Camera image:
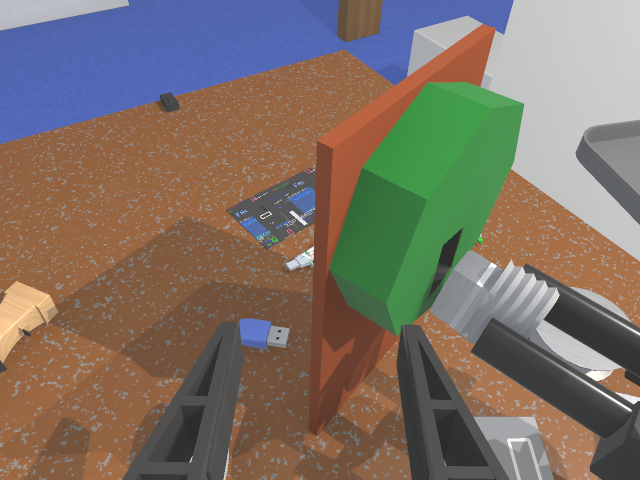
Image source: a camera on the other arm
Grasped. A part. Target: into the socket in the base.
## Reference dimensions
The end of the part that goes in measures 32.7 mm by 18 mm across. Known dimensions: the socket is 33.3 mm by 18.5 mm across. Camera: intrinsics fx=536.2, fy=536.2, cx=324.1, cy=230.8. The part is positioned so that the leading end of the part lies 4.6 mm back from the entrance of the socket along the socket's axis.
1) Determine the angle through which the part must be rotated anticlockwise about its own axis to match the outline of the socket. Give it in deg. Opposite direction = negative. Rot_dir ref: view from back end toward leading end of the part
0

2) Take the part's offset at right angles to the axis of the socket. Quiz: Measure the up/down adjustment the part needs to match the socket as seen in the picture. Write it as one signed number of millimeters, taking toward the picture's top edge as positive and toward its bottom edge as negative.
+6 mm

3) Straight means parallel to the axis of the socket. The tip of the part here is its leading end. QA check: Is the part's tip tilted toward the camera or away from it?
The tip is tilted 7° toward the camera.

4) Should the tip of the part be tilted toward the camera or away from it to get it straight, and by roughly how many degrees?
Away from the camera, 7°

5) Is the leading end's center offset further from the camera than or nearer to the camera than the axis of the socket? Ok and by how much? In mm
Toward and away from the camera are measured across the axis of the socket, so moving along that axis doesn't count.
Further, 3 mm

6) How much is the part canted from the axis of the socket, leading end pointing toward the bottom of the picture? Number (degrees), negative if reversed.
-4

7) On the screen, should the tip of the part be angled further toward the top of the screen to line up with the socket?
No
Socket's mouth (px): (446, 260)
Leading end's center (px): (450, 278)
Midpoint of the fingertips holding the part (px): (499, 306)
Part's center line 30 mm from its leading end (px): (512, 319)
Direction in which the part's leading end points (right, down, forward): [-0.79, -0.54, 0.29]
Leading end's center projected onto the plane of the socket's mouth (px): (440, 273)
